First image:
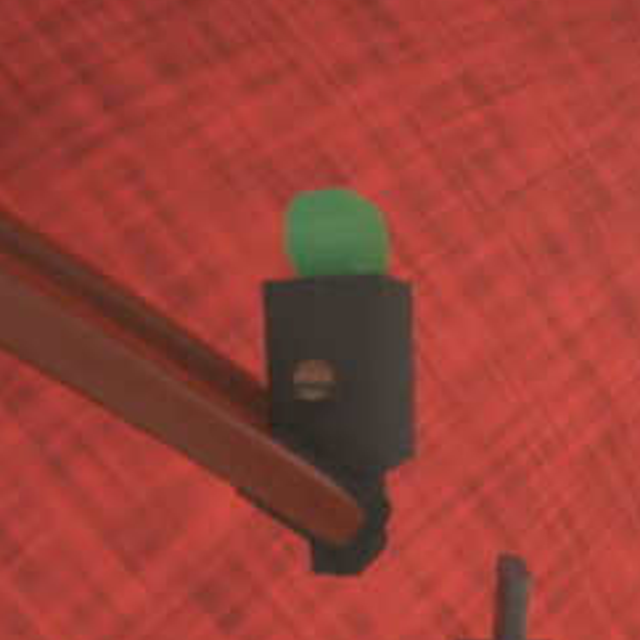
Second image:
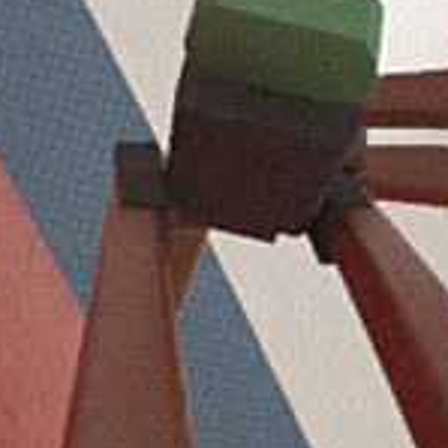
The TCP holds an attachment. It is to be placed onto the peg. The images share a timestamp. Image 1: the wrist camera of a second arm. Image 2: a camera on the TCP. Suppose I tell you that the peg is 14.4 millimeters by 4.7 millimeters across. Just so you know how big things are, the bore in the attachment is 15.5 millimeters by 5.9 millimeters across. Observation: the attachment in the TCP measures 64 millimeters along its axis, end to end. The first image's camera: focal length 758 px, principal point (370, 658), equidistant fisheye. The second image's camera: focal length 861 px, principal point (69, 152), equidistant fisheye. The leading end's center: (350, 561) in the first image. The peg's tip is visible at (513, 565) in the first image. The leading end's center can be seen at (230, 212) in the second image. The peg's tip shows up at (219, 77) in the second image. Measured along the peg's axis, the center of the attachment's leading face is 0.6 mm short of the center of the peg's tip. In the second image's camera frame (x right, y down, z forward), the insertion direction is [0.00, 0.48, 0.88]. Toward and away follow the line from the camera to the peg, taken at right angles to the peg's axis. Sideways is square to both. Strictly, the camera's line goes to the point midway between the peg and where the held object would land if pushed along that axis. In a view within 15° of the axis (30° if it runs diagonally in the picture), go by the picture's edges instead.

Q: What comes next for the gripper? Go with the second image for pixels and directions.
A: Swing the attachment's back end 2 degrees away from the camera, pivoting on its leading end. Twist it 16 degrees counterclockwise, as seen from its back end. Shift the attachment 9.7 mm left and 28.0 mm away from the camera. Then push it straight on.
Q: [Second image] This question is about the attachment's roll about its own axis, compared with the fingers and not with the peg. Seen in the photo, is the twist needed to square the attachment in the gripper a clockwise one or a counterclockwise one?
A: It's a counterclockwise twist.
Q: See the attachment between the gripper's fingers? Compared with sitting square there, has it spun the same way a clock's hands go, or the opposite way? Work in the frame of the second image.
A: It has spun the same way as a clock's hands, by 16°.
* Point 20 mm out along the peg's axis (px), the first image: (520, 457)
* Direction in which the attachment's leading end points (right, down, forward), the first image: [0.03, 0.92, 0.40]
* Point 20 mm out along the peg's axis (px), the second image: (234, 16)
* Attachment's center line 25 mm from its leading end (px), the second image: (250, 149)
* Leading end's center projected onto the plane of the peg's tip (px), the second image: (230, 213)
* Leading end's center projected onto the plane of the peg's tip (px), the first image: (350, 563)
